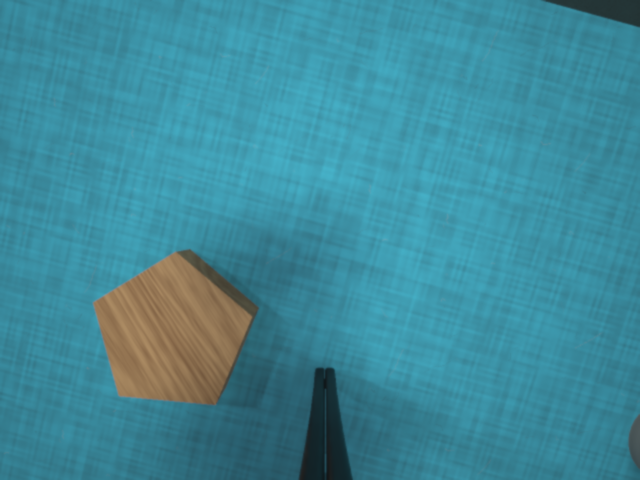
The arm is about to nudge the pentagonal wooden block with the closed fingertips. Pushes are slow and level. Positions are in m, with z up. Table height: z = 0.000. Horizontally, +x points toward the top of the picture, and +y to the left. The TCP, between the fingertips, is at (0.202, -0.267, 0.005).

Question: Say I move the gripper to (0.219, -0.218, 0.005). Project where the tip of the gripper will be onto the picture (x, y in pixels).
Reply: (222, 338)

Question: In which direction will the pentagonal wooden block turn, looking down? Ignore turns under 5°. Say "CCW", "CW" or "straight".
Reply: straight
